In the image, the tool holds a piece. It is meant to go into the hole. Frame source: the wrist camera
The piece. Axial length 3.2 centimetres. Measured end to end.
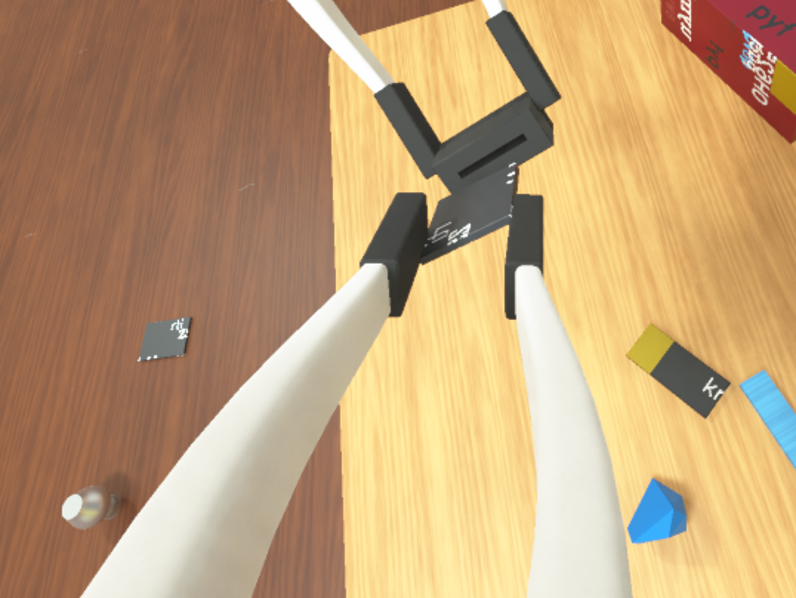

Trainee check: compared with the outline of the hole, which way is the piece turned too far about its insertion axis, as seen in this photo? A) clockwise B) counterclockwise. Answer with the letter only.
A
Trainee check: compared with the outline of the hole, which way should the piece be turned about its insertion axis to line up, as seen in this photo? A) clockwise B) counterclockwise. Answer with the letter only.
B
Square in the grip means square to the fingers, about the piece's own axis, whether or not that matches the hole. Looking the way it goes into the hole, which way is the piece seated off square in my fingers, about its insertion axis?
Counterclockwise
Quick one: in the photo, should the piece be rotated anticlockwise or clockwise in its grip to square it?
It should be rotated clockwise in its grip.
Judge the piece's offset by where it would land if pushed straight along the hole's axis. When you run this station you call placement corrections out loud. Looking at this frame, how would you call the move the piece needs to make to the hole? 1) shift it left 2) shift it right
2
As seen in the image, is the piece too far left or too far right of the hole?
Too far left
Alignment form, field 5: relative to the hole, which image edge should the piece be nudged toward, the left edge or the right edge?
Right edge
